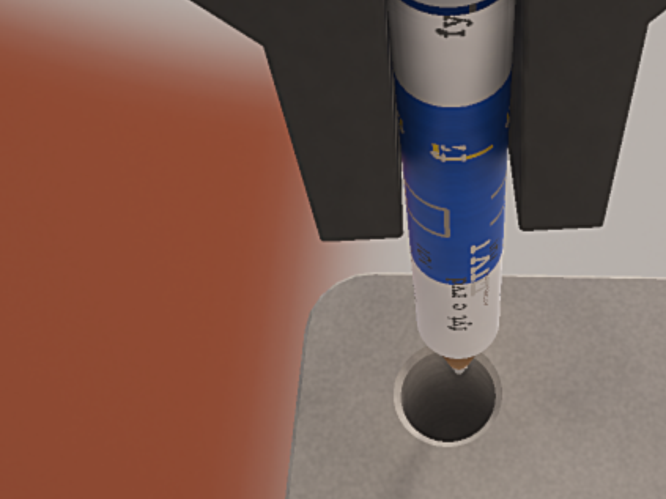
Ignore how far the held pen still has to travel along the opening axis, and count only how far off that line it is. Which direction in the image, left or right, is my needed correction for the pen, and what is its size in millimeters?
Left, 2.0 mm

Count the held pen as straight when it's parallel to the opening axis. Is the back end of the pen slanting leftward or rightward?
It slants rightward.

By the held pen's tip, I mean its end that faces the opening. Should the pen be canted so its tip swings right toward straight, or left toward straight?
Right

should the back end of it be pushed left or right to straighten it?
left

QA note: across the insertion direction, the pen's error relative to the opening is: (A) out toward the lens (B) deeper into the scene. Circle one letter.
B
